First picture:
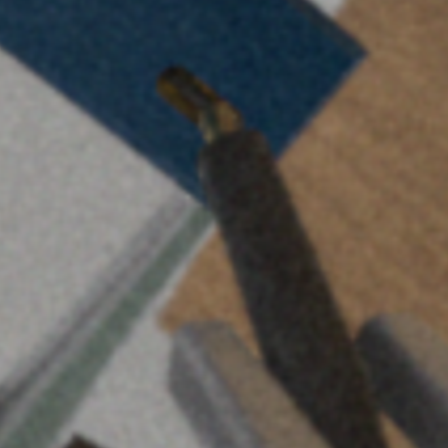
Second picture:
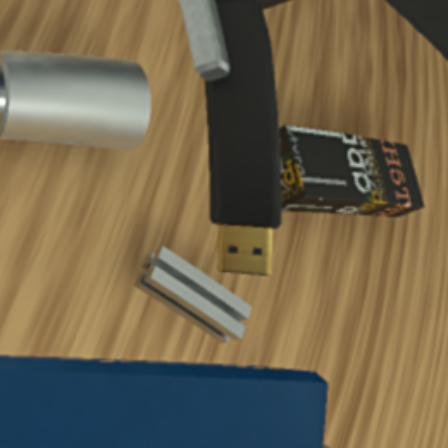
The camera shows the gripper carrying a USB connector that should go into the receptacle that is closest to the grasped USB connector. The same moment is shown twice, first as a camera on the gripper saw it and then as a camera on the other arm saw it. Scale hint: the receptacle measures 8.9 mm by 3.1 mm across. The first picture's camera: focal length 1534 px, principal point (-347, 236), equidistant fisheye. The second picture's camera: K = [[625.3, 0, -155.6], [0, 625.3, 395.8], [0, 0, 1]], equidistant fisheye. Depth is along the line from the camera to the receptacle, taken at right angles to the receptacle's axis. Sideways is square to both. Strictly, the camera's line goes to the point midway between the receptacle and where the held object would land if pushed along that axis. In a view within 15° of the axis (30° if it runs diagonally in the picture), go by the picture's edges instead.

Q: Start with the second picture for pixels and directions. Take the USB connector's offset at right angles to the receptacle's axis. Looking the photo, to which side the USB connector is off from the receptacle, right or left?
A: Left
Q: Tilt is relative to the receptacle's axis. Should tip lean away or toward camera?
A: toward
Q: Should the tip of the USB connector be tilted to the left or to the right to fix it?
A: The tip should be tilted to the right.
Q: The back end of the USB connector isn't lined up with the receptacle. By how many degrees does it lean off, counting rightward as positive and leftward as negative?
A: +3°
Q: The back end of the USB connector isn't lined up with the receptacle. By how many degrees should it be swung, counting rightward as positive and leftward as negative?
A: -3°
